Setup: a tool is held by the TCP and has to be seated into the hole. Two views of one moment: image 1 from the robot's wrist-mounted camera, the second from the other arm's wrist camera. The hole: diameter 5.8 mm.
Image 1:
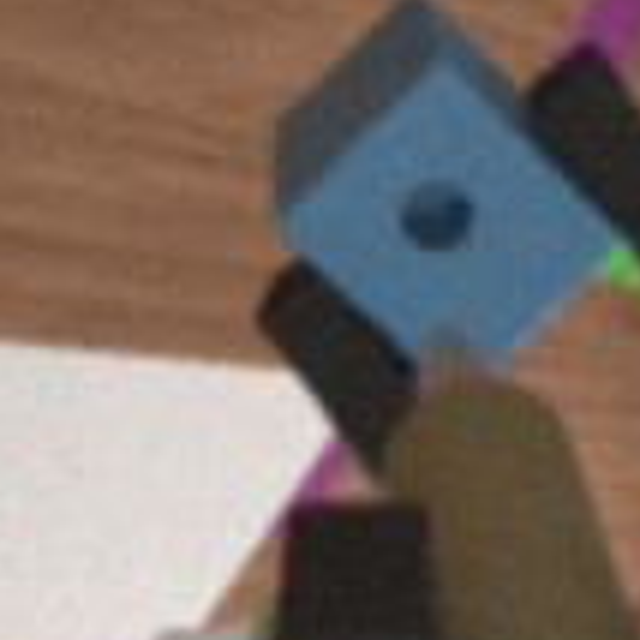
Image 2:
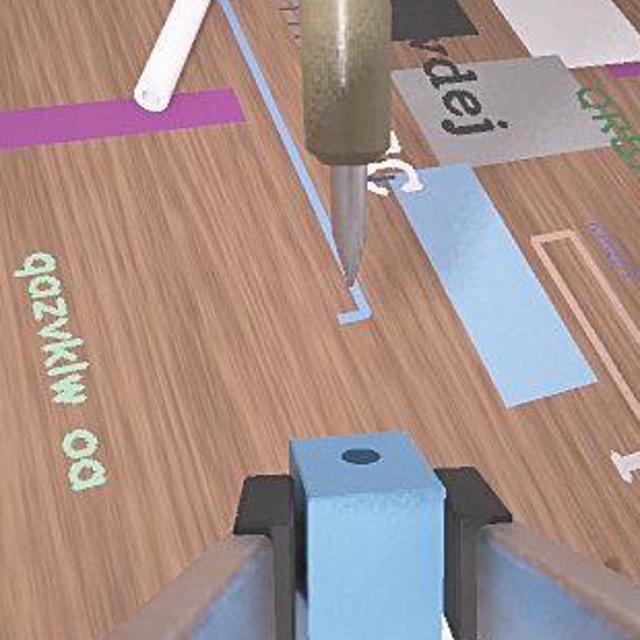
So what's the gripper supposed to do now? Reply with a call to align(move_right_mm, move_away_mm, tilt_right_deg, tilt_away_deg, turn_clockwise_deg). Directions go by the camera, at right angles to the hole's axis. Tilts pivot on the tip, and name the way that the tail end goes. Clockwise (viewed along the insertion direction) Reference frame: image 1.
align(1.5, -0.4, -1, -7, 0)

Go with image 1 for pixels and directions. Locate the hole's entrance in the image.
(436, 216)

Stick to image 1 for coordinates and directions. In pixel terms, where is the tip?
(441, 328)

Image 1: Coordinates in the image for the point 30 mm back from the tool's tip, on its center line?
(504, 555)

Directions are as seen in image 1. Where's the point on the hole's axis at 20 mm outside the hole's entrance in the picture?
(456, 294)

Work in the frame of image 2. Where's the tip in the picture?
(350, 285)

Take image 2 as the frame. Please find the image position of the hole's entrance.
(360, 456)

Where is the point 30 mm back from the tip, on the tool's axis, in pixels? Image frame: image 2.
(346, 65)

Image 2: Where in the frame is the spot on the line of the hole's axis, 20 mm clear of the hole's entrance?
(362, 322)

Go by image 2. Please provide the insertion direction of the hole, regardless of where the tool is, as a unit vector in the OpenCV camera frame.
[-0.01, 0.98, 0.18]

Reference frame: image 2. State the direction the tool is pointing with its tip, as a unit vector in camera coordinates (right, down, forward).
[0.02, 0.95, 0.30]

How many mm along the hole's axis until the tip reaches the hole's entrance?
25 mm

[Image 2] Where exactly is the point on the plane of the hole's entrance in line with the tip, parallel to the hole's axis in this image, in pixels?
(349, 455)

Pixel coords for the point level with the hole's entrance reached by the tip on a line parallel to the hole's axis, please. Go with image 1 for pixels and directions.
(418, 226)
